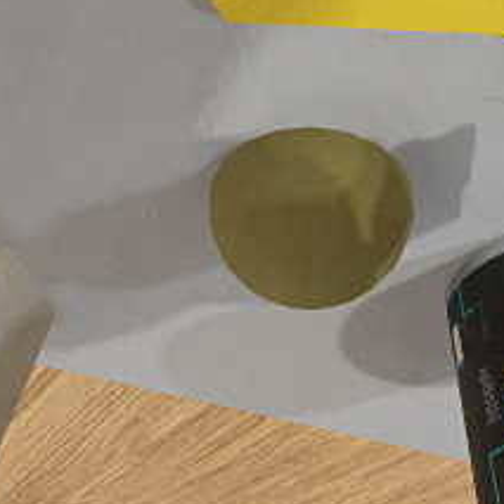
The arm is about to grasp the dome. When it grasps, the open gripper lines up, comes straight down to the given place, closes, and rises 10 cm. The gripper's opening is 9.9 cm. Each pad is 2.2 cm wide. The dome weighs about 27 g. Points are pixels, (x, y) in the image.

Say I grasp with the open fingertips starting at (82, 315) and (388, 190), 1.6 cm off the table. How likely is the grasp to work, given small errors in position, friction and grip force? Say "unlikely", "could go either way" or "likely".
could go either way
